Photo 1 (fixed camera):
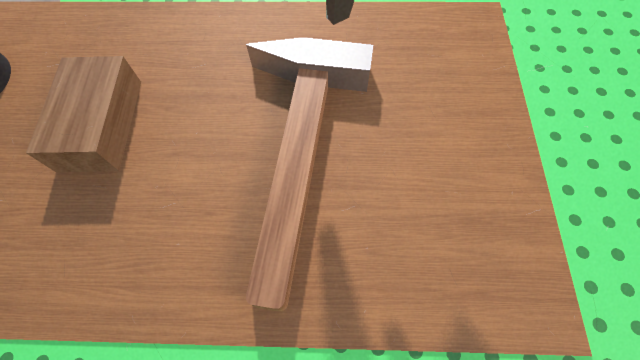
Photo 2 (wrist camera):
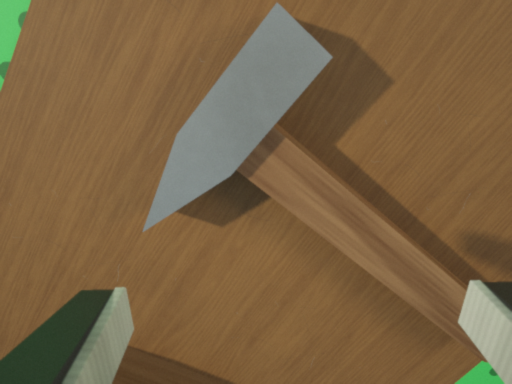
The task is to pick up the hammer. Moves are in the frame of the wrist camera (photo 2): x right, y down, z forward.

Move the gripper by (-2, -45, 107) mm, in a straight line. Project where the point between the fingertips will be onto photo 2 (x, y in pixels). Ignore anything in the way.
(269, 155)

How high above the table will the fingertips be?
10 mm

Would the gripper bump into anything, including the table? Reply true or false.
true

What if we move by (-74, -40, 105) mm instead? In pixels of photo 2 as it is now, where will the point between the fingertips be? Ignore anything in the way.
(135, 164)

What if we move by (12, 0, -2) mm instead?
(354, 306)
